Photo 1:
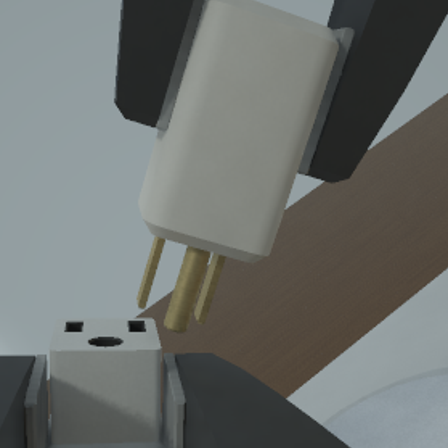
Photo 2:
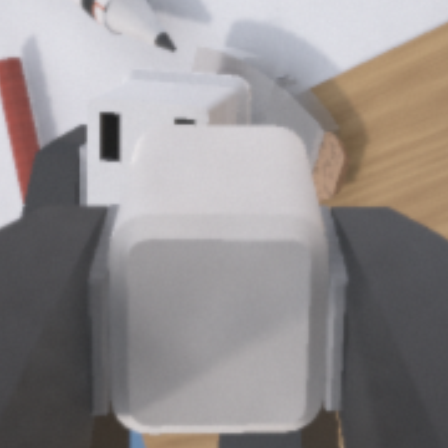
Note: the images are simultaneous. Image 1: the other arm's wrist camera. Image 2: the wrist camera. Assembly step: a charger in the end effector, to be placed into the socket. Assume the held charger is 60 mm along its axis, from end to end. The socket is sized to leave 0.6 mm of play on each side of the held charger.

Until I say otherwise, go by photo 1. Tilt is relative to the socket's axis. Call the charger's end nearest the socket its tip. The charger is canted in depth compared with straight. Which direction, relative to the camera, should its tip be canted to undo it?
Toward the camera
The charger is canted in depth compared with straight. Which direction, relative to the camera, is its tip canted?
Away from the camera
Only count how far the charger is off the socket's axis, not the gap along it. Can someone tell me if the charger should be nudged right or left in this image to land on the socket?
It should be nudged left.
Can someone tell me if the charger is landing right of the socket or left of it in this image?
It's landing right of it.
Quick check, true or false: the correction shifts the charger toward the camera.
True
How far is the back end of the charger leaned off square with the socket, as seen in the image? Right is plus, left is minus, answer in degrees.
15°
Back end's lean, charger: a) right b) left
a
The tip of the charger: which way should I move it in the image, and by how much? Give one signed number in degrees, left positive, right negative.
-15°
